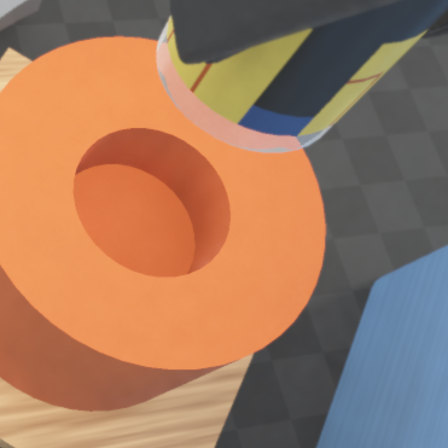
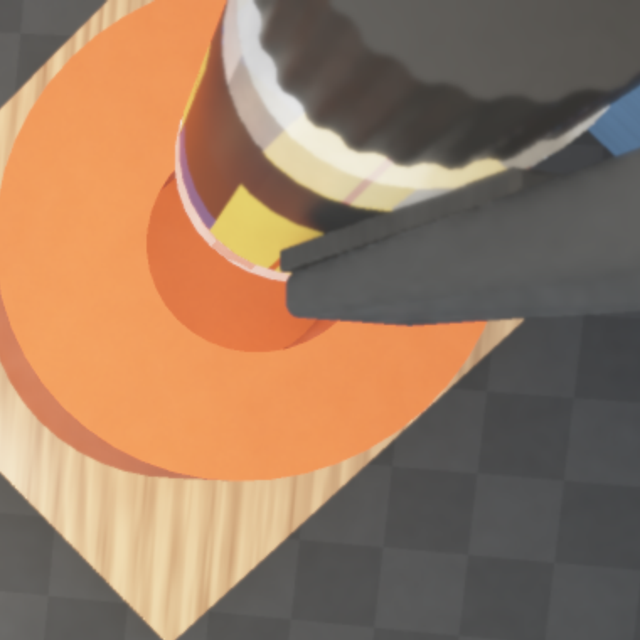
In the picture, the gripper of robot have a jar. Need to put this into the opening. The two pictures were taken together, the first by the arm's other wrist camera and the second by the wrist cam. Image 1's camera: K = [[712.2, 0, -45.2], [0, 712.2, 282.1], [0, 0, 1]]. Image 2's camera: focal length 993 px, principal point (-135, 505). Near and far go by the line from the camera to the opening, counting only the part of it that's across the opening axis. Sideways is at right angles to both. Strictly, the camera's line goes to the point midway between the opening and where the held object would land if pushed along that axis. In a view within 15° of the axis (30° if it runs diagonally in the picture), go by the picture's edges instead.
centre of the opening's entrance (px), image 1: (152, 199)
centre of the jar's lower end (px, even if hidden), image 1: (239, 83)
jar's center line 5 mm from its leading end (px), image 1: (258, 58)
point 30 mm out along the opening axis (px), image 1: (245, 100)
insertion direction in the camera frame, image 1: [-0.16, 0.34, 0.93]
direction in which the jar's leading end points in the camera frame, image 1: [-0.13, 0.42, 0.90]
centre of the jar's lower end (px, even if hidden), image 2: (304, 157)
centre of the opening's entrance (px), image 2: (260, 240)
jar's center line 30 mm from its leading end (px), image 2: (411, 28)
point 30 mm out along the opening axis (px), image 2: (351, 171)
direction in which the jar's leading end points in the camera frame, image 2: [0.18, -0.04, 0.98]
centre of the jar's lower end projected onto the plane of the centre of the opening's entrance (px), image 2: (230, 225)
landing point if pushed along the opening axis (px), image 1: (155, 178)

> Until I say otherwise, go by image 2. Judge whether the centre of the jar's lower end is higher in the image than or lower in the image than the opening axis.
higher

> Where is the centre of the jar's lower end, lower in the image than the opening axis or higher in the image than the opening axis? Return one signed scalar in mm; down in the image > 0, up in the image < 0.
-2

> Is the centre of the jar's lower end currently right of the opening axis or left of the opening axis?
left

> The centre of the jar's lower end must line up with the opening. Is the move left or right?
right
